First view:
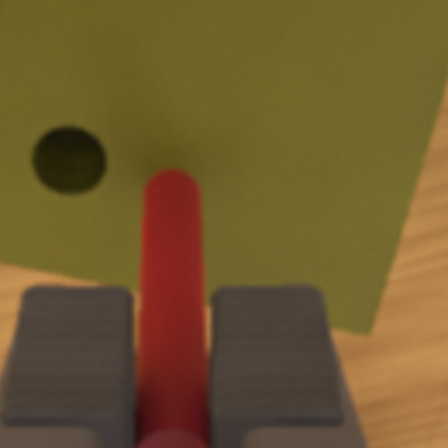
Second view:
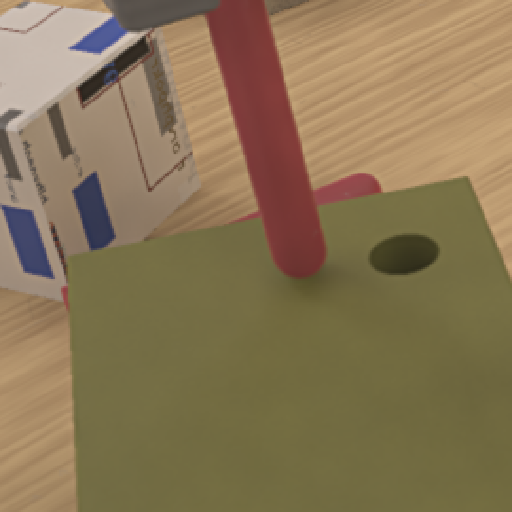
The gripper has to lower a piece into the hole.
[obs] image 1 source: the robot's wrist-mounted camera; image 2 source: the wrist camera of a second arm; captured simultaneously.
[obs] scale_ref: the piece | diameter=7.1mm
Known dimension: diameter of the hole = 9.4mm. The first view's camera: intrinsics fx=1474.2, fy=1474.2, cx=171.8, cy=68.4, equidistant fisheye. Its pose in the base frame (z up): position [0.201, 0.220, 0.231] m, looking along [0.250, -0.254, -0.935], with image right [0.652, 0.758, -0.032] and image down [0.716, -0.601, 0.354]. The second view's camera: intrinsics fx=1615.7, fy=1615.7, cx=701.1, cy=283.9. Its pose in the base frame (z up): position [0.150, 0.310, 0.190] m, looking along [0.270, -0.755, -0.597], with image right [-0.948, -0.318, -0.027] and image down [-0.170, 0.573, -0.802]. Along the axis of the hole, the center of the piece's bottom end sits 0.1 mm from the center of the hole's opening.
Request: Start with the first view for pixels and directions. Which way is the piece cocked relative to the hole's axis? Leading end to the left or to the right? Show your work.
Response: Leading end at (172,185)
50 mm back along its center line: (172,428)
If it were straight, that would be at (155,413)
The difference has a component of 19.4 px to the right
At about 10.7 px/mm, that's 19.4 / 10.7 = 1.8 mm
Its back end leans asin(1.8 / 50) = 2° that way, so its leading end points to the left
Answer: left

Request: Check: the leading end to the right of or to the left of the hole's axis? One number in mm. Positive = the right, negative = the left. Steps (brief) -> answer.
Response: Leading end at (172,185), hole at (69,161)
Gap along the axis ≈ 0.1 mm
Pushed straight in, it lands at (172,184)
Its miss has a component of 105.4 px to the right
Scale that way ≈ 8.12 px/mm
Offset = 105.4 / 8.12 = 13.0 mm
Answer: 13.0

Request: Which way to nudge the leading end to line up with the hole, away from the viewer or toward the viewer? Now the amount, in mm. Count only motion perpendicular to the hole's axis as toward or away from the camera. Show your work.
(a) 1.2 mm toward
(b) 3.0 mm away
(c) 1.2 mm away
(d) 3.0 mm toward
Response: The first view: leading end at (172,185), hole at (69,161)
The second view: leading end at (305,273), hole at (404,254)
Let g be the gap along the axis, d the offset away from the first view's camera, and s the offset to the right in the first view
s ≈ 13.0 mm
In the first view it looks 0.0 mm out along the axis: 0.42 g + 0.9 d - 0.08 s = 0.0
In the second view it looks -0.4 mm out along the axis: 0.82 g + 0.56 d - 0.08 s = -0.4
Solving: g = 0.0 mm, d = 1.2 mm
Answer: a

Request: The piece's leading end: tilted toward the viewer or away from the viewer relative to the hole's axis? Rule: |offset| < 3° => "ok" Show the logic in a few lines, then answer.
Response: Leading end at (172,185)
50 mm back along its center line: (172,428)
If it were straight, that would be at (155,413)
The difference has a component of 12.8 px away from the viewer
At about 8.77 px/mm, that's 12.8 / 8.77 = 1.5 mm
Its back end leans asin(1.5 / 50) = 2° that way, so its leading end points toward the viewer
Answer: ok

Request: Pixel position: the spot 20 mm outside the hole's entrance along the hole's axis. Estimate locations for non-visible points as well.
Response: (52,235)

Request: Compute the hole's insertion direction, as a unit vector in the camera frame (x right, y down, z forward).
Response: [0.03, -0.35, 0.93]

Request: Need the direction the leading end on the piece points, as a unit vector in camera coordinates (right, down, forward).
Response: [0.00, -0.39, 0.92]

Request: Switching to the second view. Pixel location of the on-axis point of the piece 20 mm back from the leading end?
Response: (270,141)

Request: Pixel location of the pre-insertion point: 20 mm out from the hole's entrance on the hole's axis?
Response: (382,124)

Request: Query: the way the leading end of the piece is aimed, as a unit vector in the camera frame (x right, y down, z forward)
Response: [0.07, 0.81, 0.59]

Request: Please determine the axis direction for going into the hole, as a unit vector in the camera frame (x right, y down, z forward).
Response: [0.03, 0.80, 0.60]

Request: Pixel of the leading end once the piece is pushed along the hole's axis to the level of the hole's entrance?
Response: (305,273)

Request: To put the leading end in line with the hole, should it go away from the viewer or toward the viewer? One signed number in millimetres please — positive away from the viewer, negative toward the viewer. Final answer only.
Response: 0.4

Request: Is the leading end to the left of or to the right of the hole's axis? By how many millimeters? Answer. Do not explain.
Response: 13.0 mm left

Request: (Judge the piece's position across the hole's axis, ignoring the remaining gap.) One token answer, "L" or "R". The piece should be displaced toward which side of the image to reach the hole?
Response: R
